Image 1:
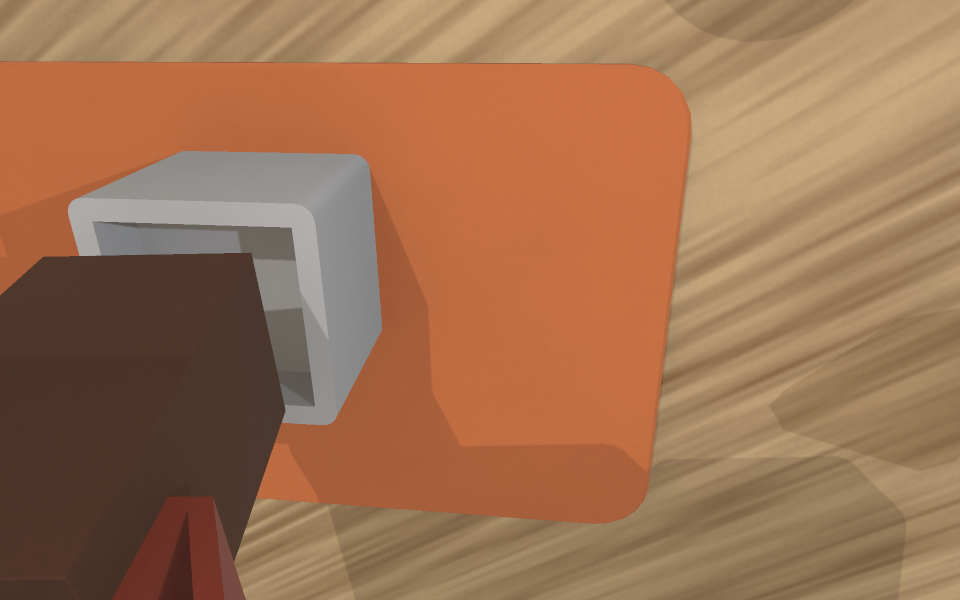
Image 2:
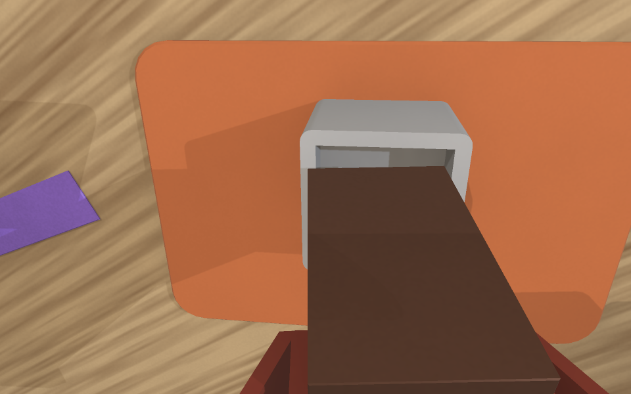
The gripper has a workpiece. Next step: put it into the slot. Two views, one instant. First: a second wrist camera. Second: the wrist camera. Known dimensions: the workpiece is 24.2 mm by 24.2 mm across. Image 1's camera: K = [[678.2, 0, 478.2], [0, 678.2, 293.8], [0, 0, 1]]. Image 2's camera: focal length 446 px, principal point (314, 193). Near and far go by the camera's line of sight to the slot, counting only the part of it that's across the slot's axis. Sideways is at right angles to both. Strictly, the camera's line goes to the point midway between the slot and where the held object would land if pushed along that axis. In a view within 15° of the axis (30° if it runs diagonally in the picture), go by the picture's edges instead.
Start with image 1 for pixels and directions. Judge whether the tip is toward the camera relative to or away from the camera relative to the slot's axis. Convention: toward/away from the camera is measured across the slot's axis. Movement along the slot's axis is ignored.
away

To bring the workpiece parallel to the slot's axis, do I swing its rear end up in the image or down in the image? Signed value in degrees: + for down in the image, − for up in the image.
-10

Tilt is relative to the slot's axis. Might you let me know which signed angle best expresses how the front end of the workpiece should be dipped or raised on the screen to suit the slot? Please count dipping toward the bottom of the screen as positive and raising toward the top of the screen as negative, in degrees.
+10°

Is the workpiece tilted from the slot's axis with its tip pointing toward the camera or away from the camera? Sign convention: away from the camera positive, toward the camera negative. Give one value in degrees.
1

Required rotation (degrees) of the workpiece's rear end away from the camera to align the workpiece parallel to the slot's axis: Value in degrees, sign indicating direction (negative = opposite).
1
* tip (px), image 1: (173, 338)
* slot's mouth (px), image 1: (208, 318)
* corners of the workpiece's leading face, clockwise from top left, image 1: (43, 256), (251, 252), (285, 409), (106, 413)
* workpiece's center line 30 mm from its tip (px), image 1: (48, 537)
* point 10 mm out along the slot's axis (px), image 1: (169, 355)
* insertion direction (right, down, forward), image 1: [0.12, -0.42, 0.90]
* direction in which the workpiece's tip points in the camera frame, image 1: [-0.01, -0.53, 0.85]
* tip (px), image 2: (372, 222)
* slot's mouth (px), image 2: (380, 209)
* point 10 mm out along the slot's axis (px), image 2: (381, 233)
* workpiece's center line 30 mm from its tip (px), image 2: (399, 352)
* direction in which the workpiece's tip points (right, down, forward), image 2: [-0.01, -0.53, 0.85]
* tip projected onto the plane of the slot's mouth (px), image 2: (372, 208)
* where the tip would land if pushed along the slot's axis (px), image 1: (196, 317)
